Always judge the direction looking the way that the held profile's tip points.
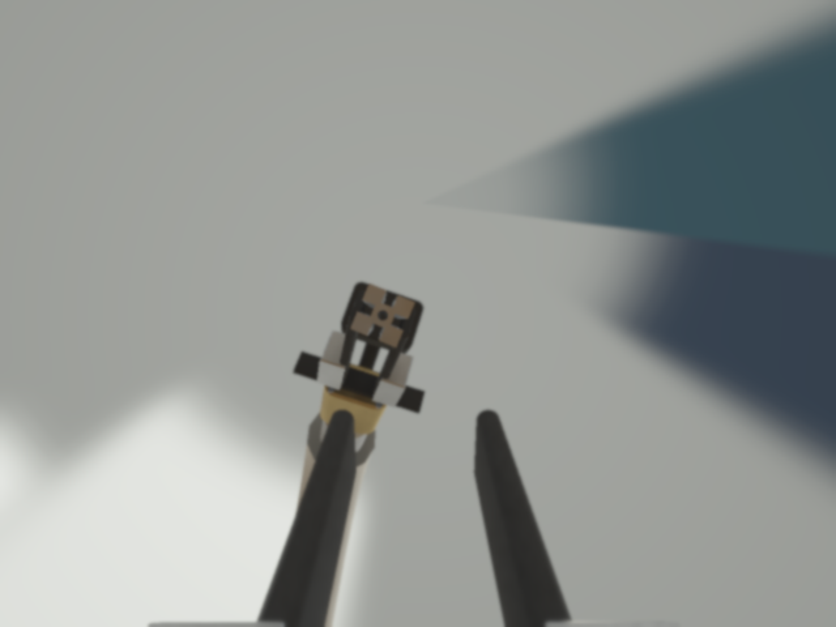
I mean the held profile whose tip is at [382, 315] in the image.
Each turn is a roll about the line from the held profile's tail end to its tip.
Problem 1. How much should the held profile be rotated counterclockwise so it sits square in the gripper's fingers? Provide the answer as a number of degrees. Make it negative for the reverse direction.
-4
